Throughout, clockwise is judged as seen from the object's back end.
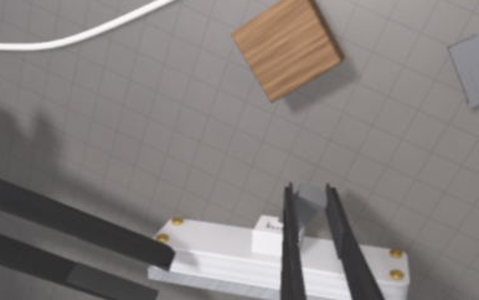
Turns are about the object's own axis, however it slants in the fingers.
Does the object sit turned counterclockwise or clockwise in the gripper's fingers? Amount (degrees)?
clockwise, 14°
